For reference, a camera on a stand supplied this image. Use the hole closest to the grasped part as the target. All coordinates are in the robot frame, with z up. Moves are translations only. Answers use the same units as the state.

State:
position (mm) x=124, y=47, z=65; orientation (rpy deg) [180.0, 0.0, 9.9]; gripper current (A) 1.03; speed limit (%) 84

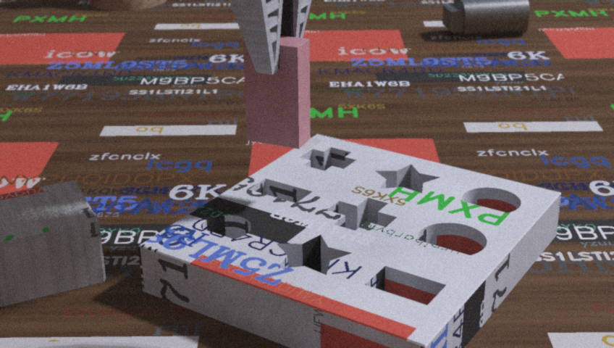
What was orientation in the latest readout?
[180.0, 0.0, 9.9]

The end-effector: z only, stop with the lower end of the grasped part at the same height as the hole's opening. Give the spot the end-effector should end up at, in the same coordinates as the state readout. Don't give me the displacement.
x=124, y=47, z=44

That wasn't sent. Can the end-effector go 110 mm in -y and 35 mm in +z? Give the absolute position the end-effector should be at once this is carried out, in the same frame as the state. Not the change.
x=124, y=-63, z=100
